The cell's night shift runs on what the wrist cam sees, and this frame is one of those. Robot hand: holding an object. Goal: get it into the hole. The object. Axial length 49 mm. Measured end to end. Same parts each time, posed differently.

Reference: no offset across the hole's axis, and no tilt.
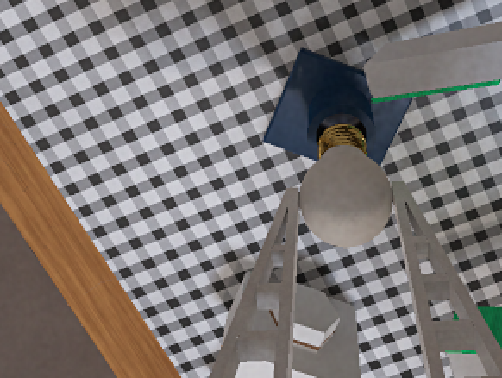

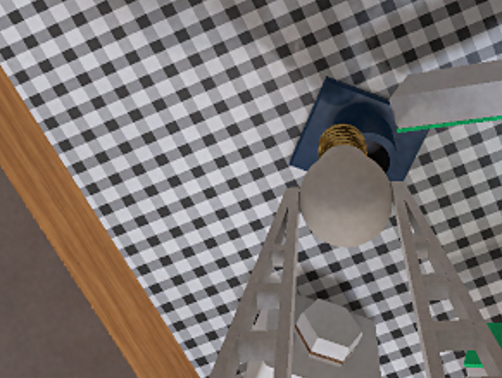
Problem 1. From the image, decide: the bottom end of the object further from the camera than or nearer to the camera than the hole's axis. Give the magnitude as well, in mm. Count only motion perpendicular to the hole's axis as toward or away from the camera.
16.2 mm nearer
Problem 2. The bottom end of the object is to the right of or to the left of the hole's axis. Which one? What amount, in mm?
8.0 mm left
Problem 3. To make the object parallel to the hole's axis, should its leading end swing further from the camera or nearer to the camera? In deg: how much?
0 deg
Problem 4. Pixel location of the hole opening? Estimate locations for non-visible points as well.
(366, 162)
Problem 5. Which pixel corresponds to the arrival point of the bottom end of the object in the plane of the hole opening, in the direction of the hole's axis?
(340, 125)
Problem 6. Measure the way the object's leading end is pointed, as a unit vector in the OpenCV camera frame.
[0.01, -0.31, 0.95]

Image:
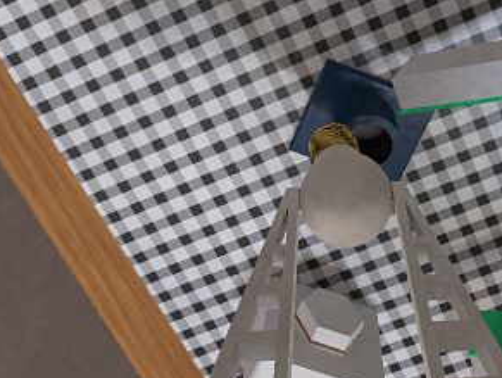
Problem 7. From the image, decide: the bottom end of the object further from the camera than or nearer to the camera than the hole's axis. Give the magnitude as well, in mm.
7.9 mm nearer
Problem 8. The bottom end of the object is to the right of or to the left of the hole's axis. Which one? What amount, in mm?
12.5 mm left
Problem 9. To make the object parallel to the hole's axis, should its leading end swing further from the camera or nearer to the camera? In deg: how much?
1 deg further
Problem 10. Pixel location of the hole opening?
(367, 145)
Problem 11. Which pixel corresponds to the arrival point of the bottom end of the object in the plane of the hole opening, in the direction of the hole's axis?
(332, 129)
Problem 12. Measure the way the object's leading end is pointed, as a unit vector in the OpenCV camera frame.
[-0.08, -0.32, 0.94]

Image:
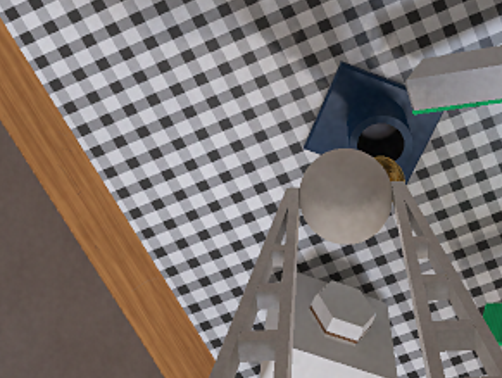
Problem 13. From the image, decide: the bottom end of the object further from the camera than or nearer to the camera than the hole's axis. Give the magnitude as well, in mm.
0.4 mm nearer
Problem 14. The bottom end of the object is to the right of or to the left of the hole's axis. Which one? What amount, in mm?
1.7 mm left
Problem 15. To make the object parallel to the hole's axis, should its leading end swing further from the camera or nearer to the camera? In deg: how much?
26 deg nearer
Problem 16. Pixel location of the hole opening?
(380, 144)
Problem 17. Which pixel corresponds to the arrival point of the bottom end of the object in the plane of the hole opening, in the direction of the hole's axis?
(376, 144)
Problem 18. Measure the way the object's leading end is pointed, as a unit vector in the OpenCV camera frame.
[0.42, 0.06, 0.91]

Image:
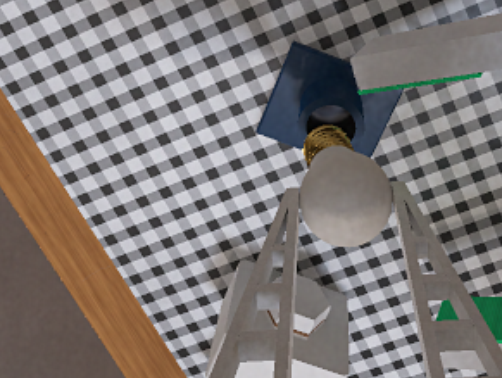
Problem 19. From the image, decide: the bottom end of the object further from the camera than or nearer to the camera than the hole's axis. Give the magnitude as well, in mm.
1.1 mm further
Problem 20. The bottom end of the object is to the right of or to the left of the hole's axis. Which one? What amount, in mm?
1.6 mm left
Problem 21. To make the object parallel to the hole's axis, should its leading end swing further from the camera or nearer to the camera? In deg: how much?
1 deg nearer
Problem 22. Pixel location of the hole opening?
(330, 128)
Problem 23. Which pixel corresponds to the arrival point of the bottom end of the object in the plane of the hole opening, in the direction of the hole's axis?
(326, 130)
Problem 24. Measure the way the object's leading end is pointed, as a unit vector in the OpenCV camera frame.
[-0.15, -0.30, 0.94]

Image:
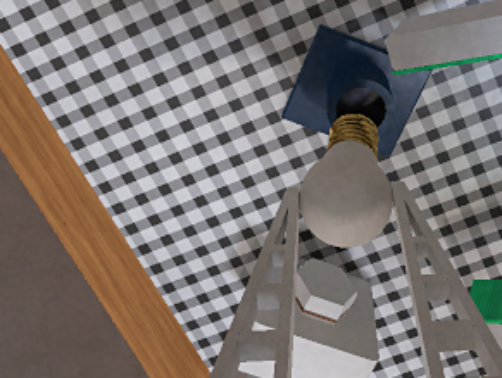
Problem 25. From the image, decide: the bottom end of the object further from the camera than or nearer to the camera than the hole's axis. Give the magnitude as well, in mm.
2.3 mm further
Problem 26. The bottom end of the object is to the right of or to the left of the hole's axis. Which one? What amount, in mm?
3.2 mm left
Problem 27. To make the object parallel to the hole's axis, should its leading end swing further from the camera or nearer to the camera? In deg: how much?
7 deg further
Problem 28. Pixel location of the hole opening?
(360, 110)
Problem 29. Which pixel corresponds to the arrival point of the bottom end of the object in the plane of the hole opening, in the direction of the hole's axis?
(352, 117)
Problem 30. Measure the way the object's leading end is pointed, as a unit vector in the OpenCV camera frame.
[0.13, -0.44, 0.89]

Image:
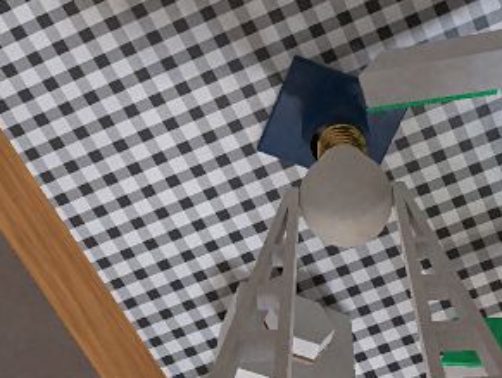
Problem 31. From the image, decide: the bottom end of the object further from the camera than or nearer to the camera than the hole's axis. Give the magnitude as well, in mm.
1.2 mm nearer
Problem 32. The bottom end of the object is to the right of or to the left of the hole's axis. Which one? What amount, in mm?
1.8 mm right
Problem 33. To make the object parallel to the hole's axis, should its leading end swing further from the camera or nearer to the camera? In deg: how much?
0 deg
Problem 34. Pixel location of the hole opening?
(336, 145)
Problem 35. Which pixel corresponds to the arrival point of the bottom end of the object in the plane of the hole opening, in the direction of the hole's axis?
(341, 142)
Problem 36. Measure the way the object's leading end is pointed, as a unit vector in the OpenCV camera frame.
[0.00, -0.31, 0.95]

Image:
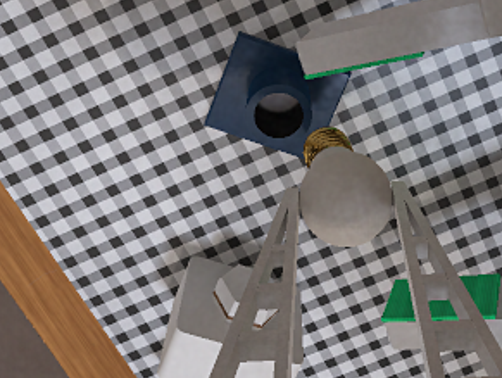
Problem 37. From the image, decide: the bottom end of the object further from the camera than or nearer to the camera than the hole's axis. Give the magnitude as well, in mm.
6.8 mm further
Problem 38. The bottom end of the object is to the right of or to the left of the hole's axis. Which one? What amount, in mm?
16.2 mm right
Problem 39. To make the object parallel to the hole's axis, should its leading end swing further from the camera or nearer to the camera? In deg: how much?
1 deg nearer
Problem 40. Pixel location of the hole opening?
(278, 115)
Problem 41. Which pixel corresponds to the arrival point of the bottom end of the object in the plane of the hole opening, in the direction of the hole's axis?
(323, 129)
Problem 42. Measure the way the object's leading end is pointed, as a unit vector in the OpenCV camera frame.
[-0.15, -0.28, 0.95]
